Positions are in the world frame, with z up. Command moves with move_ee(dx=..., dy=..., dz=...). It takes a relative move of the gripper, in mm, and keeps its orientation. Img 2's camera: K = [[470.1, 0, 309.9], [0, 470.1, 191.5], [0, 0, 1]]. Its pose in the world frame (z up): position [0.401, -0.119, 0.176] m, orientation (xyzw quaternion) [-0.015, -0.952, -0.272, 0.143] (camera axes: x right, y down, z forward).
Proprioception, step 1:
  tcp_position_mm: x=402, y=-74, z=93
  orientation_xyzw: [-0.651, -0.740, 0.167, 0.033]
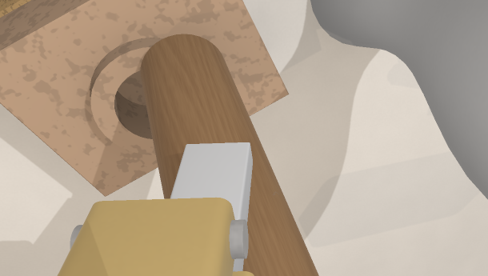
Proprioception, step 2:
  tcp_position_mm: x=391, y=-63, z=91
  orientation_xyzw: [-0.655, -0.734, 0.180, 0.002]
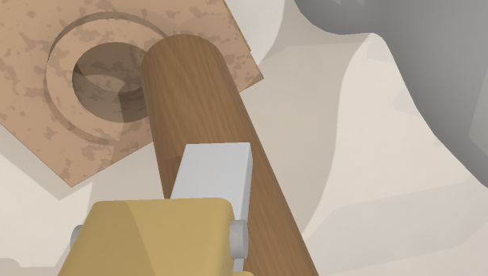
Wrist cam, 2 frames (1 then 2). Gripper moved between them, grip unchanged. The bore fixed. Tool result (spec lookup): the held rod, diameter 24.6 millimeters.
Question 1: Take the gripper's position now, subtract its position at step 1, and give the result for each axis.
x=-11, y=11, z=-2
